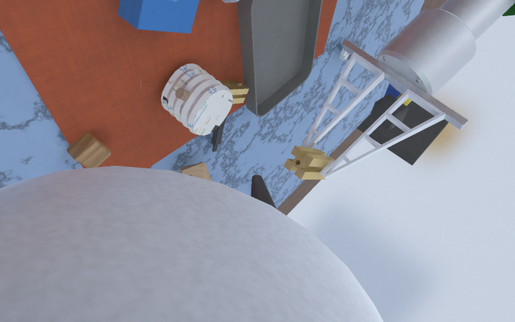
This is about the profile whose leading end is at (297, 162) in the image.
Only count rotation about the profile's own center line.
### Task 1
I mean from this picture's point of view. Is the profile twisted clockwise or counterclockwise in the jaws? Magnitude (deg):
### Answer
Counterclockwise, 8°
